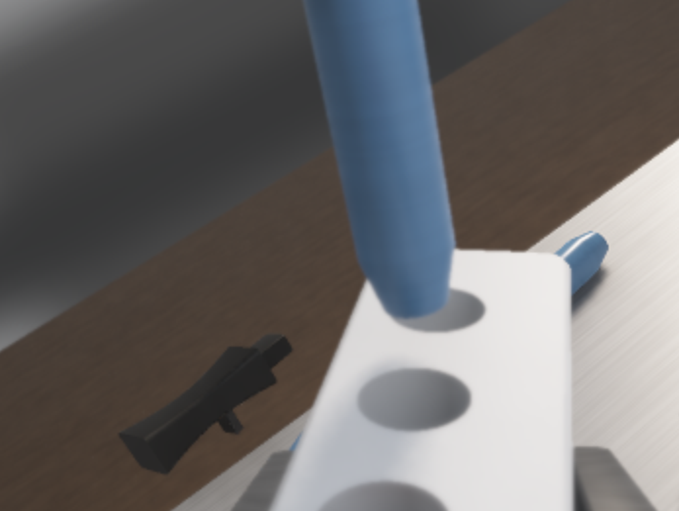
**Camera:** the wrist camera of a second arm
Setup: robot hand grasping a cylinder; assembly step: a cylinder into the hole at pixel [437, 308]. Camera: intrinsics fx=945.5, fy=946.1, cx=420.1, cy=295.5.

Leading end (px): (415, 302)
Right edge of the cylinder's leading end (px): (448, 297)
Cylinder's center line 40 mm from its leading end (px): (366, 32)
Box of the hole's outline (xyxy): [388, 287, 486, 333]
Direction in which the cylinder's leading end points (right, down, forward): [0.16, 0.88, 0.45]
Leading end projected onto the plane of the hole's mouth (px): (416, 338)

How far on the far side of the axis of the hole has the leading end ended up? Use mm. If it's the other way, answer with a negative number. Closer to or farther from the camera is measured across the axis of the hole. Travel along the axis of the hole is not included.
-9

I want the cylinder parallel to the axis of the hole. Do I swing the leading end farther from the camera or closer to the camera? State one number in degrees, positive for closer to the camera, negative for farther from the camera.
0

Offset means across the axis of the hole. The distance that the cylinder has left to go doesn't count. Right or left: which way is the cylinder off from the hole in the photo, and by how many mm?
Left, 3 mm

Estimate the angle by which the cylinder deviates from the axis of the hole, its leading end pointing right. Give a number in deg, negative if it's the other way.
8

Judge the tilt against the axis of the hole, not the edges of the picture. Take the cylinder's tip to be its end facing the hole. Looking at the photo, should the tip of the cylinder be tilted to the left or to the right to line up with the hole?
To the left.
